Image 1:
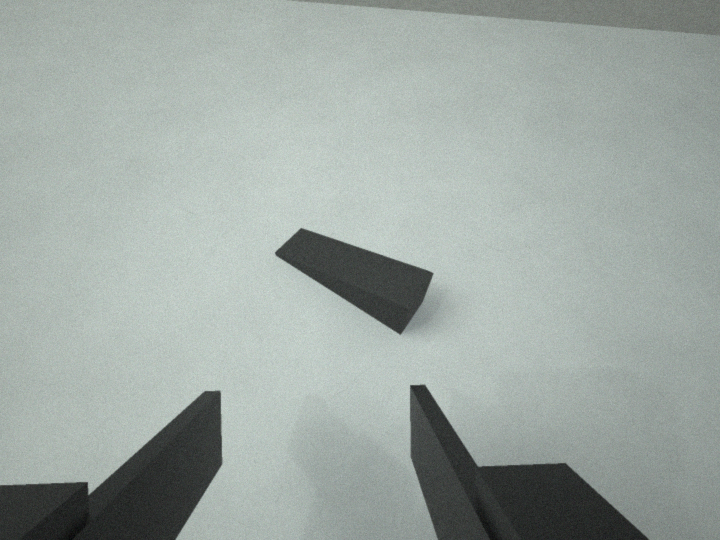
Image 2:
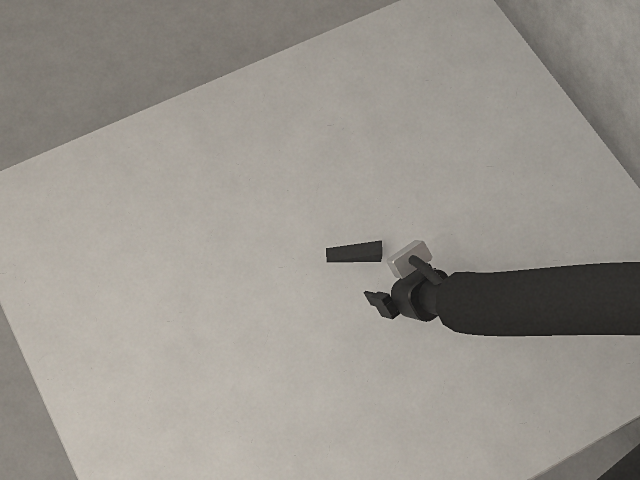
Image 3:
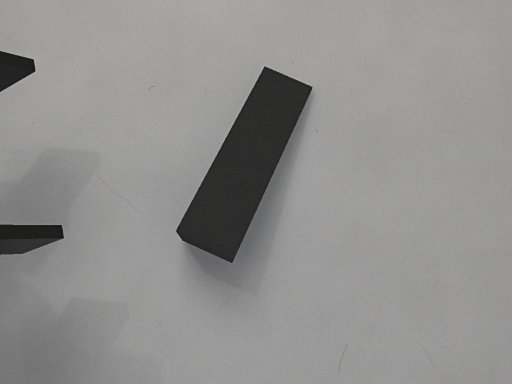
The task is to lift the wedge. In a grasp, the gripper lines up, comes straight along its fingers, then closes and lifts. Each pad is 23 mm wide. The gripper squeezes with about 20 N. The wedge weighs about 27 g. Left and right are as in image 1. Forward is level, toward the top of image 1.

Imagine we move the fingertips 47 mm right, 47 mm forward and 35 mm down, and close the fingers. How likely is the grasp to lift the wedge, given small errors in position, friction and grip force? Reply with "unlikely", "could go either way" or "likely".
unlikely
